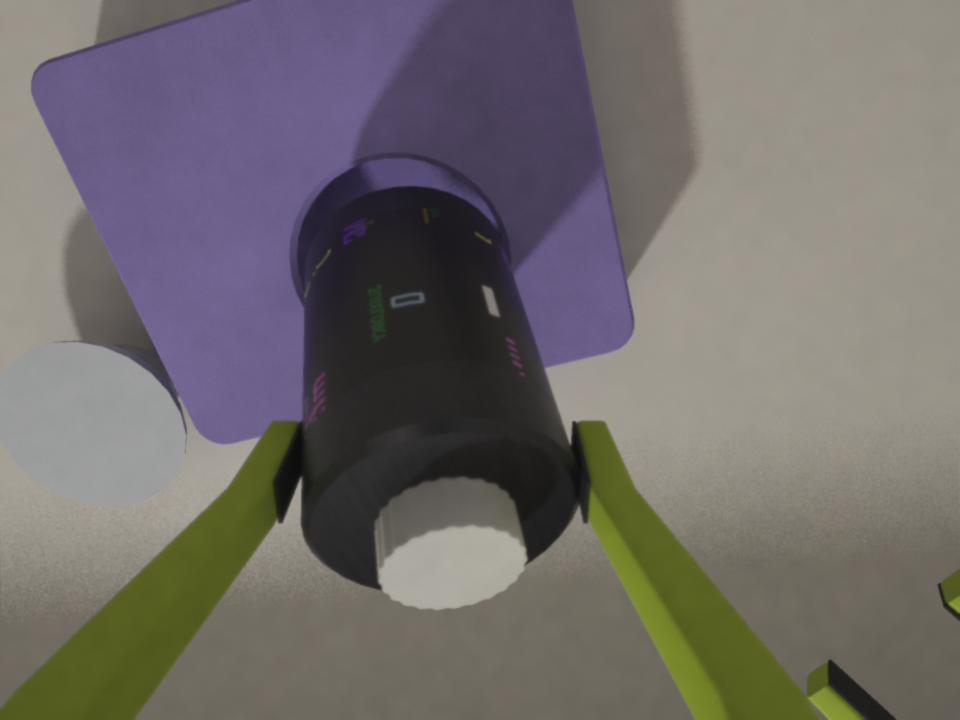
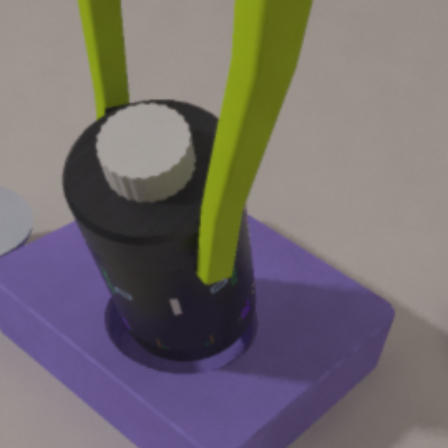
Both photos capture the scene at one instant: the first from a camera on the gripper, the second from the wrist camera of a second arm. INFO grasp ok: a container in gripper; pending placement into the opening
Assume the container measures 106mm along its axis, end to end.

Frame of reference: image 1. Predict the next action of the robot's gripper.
Swing the container's back end 15 degrees left and 14 degrees towards the camera, pivoting on its leading end. Move the container 0.0025 m left and 0.0026 m away from the camera. Then push it straight in.
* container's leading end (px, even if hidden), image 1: (407, 272)
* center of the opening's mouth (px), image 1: (400, 266)
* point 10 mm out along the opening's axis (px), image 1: (397, 275)
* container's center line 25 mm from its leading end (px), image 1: (415, 322)
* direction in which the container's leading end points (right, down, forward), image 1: [-0.16, -0.67, 0.73]
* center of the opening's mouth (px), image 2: (182, 317)
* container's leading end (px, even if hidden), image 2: (189, 302)
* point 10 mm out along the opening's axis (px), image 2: (182, 301)
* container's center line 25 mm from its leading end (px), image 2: (181, 273)
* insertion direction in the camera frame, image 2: [-0.11, 0.64, 0.76]
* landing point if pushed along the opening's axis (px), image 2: (188, 320)
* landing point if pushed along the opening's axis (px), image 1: (410, 261)
